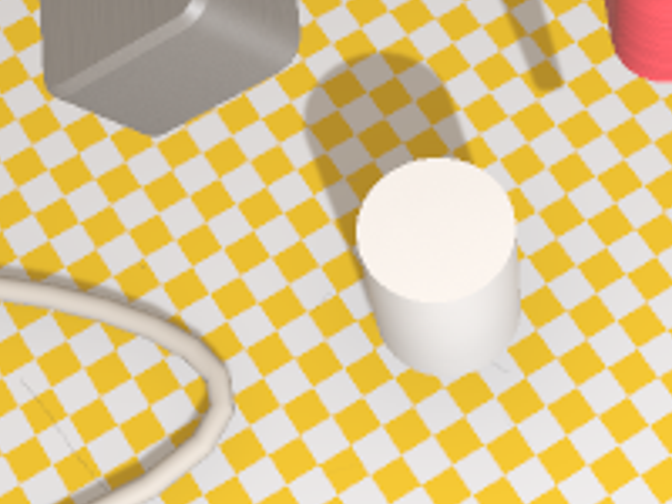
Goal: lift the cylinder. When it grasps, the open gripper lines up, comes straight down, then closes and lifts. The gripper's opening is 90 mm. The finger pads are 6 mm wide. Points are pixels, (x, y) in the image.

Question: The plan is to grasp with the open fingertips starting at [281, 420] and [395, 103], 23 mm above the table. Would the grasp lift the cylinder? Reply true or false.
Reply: false
